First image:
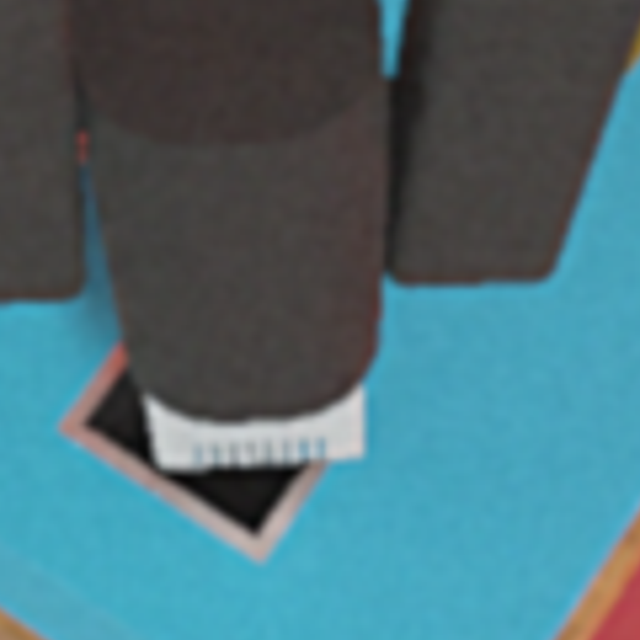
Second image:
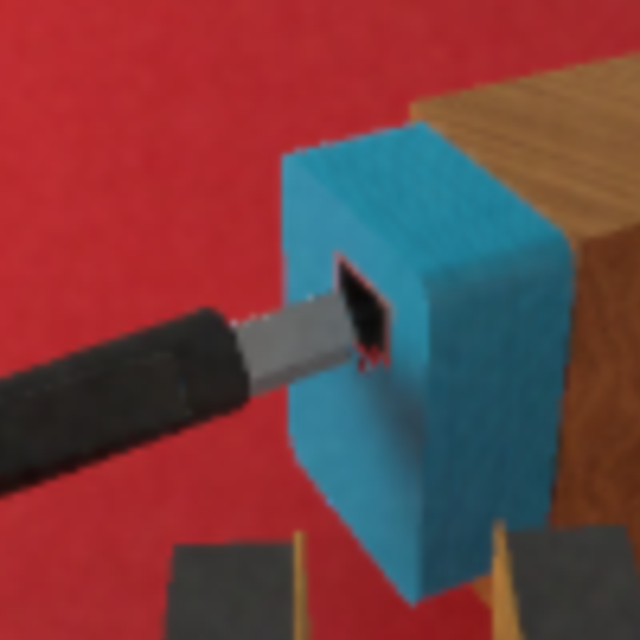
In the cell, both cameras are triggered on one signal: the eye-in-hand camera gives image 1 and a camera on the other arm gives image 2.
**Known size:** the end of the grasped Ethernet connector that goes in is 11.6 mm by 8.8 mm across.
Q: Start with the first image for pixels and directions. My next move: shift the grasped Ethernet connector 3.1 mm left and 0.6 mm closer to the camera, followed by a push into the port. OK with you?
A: Not yet. Tilt the grasped Ethernet connector's back end 3.3 deg right and 2.4 deg closer to the camera, pivoting on its tip. Twist it 36.7 deg clockwise, as seen from its back end. Then make that move, and slide it straight in.
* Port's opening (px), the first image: (203, 432)
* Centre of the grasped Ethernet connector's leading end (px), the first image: (258, 409)
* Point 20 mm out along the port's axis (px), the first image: (207, 322)
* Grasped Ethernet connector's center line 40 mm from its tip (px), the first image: (234, 112)
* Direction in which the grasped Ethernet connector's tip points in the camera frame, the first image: [0.05, 0.33, 0.94]
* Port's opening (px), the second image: (363, 308)
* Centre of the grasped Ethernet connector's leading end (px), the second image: (331, 320)
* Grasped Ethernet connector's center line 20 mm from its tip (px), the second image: (186, 371)
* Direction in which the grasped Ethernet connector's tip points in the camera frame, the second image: [0.86, -0.32, 0.40]
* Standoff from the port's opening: 3.3 mm
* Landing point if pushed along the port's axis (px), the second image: (354, 313)
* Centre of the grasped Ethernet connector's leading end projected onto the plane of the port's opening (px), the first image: (256, 425)
